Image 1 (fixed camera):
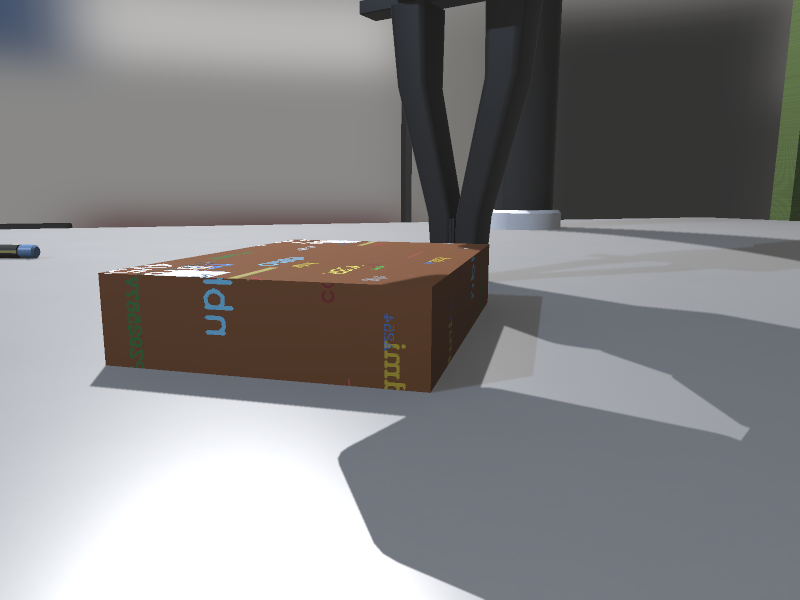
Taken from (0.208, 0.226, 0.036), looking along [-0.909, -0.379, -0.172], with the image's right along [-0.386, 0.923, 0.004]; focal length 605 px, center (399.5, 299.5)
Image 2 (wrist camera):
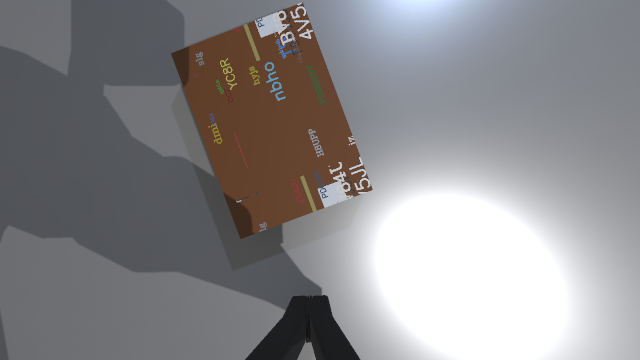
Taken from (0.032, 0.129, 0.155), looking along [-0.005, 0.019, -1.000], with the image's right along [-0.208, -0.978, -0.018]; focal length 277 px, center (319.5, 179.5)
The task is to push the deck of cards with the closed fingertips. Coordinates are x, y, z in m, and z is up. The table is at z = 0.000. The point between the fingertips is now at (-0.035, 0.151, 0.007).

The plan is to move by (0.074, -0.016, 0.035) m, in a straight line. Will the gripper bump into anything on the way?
No

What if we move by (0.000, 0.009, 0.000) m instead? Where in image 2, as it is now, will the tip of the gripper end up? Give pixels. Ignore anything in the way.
(293, 312)

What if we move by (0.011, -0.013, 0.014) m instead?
(330, 295)

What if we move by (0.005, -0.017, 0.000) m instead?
(339, 292)
